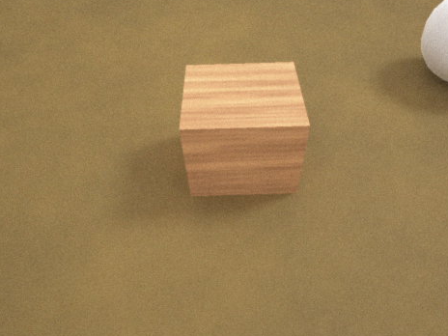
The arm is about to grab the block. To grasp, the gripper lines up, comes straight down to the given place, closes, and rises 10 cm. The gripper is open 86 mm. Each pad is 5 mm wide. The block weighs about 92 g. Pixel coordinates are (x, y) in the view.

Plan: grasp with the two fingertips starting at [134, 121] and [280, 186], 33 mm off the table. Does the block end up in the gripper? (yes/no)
no
